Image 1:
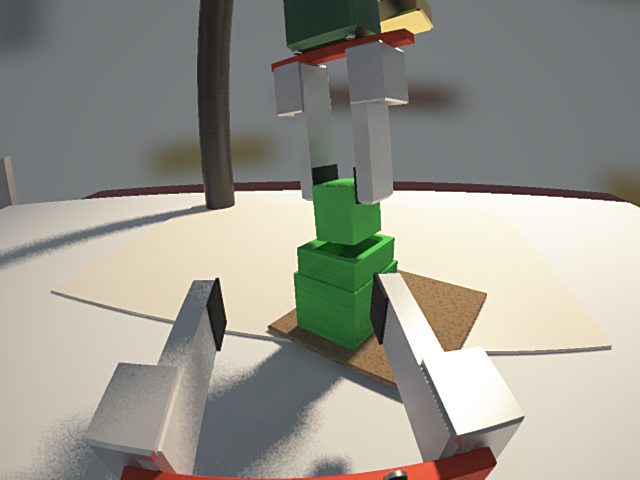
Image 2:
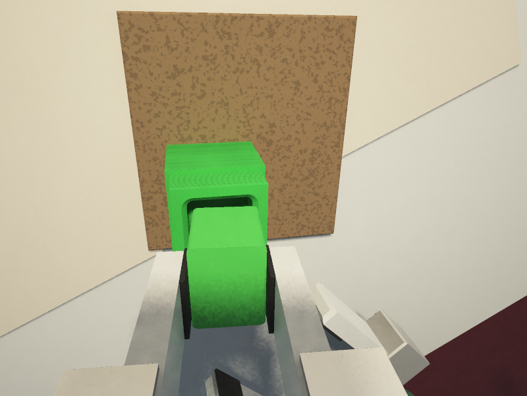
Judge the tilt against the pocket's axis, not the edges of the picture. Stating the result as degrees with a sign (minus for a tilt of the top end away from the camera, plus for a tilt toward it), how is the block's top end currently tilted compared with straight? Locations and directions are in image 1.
-4°
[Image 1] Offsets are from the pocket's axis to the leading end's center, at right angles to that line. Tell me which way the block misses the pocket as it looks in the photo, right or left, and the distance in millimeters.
Right, 1.3 millimeters
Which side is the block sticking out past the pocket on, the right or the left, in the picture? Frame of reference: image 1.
right
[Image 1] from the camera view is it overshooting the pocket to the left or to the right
to the right
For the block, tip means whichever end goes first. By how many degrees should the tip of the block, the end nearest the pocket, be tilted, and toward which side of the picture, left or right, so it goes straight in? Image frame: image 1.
4° to the left
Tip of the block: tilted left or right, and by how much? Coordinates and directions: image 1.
Right by 4°
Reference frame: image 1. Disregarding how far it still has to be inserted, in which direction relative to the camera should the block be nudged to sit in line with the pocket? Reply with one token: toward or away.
away
